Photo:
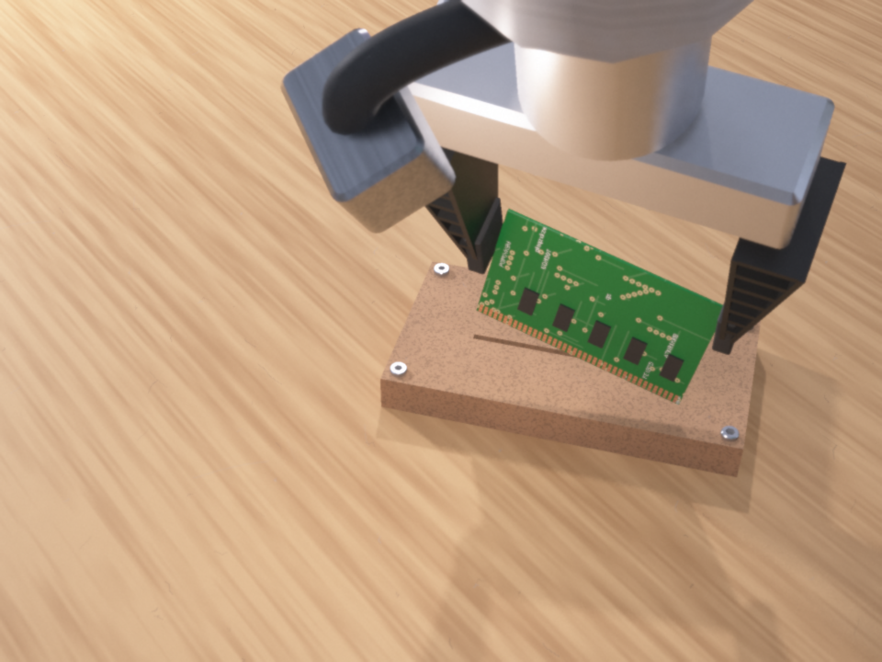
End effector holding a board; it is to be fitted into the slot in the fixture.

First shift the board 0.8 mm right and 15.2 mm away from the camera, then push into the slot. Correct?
No. Swing the board's tail end 12 degrees left, pivoting on its bottom. Roll it 9 degrees counterclockwise, as seen from its tail end. Then make that move, and guide it straight in.
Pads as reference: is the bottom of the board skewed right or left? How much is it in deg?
left, 8 degrees
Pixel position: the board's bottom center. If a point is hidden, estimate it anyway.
[576, 356]
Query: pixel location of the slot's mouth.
[578, 355]
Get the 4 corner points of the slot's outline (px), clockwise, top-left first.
[477, 334], [684, 373], [684, 377], [475, 338]
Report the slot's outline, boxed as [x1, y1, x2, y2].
[475, 334, 684, 377]
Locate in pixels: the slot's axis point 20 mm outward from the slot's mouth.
[582, 316]
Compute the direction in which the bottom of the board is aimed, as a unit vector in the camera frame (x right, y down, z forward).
[-0.20, 0.70, 0.68]
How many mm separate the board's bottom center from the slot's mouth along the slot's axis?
13.6 mm
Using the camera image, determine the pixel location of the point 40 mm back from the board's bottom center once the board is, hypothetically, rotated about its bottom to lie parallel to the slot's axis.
[585, 271]
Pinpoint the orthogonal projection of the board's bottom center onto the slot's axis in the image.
[581, 329]
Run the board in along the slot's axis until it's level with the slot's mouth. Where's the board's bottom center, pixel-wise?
[573, 382]
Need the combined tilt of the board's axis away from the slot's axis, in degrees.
12 degrees
